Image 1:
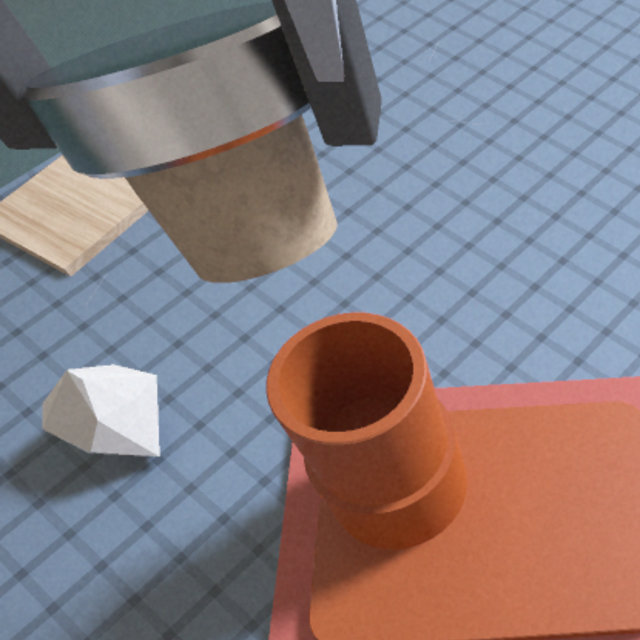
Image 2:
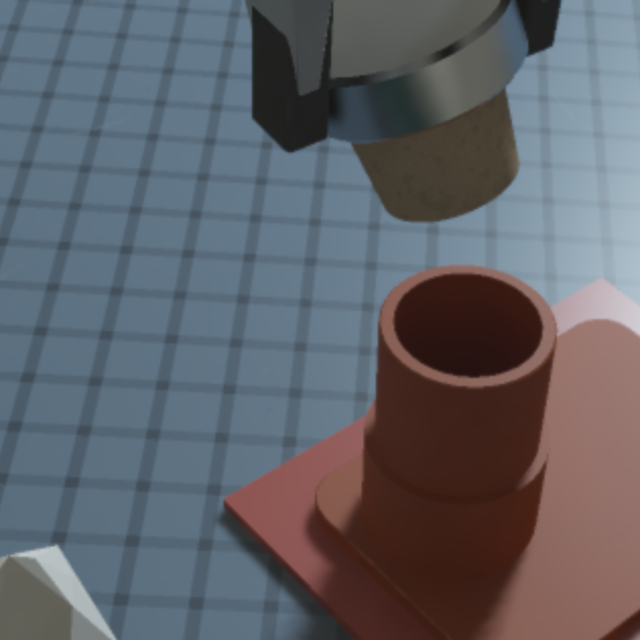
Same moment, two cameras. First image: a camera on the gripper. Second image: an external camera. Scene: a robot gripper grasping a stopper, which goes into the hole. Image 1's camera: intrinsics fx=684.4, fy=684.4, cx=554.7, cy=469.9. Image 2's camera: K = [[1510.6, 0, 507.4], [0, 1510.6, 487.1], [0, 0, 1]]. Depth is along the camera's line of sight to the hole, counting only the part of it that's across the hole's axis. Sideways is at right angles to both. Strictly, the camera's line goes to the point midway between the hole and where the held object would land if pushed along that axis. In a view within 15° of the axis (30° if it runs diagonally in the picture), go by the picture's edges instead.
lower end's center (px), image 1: [267, 245]
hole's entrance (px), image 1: [346, 374]
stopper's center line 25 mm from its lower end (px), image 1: [179, 75]
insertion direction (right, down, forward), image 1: [0.00, 0.45, 0.89]
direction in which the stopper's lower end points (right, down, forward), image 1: [0.20, 0.71, 0.68]
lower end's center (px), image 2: [450, 181]
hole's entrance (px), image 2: [468, 323]
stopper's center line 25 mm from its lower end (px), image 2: [402, 42]
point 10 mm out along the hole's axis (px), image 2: [472, 282]
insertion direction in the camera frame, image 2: [-0.09, 0.64, 0.76]
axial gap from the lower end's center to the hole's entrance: 32 mm
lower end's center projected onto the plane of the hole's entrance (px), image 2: [439, 323]
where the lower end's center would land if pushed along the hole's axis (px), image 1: [326, 362]
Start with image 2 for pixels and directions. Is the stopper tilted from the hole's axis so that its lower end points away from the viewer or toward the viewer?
toward
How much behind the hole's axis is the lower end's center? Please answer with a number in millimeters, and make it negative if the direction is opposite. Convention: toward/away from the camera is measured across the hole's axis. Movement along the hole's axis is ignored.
-1
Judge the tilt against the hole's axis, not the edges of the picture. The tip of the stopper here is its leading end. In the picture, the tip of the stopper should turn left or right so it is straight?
left
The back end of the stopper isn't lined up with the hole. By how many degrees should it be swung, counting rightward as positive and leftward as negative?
+21°
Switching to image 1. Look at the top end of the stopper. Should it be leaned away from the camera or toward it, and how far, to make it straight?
Toward the camera, 22 degrees
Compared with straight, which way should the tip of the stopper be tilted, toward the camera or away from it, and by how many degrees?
Away from the camera, 22°
